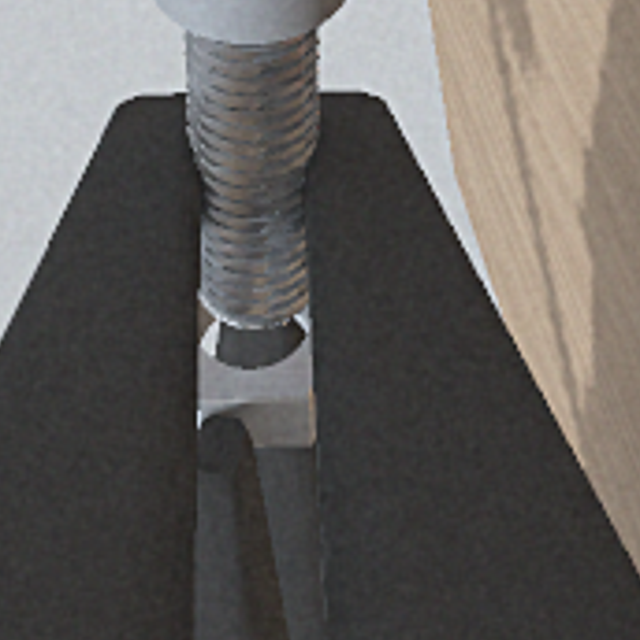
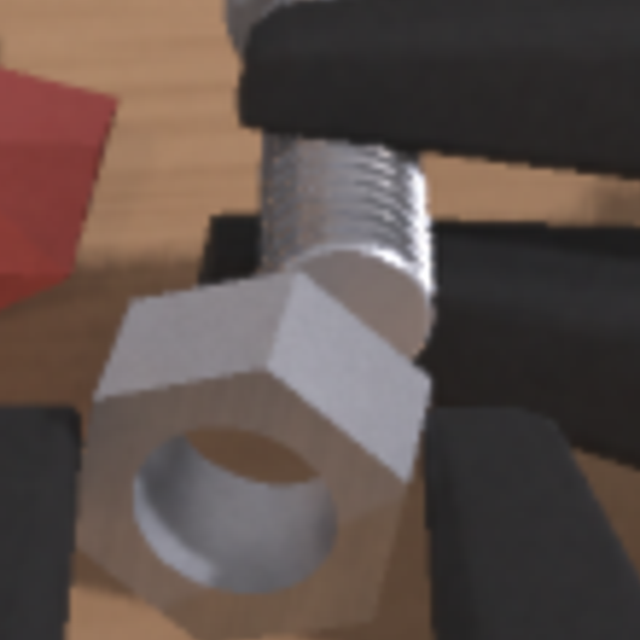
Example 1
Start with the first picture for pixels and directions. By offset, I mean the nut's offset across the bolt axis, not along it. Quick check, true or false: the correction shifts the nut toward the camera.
True
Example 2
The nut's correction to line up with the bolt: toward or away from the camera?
Toward
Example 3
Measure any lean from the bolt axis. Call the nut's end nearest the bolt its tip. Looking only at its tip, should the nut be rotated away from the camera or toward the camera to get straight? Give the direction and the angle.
Away from the camera, 10.6°
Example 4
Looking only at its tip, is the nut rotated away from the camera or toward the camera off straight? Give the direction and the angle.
Toward the camera, 10.6°
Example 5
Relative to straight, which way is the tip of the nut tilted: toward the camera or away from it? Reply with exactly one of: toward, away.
toward
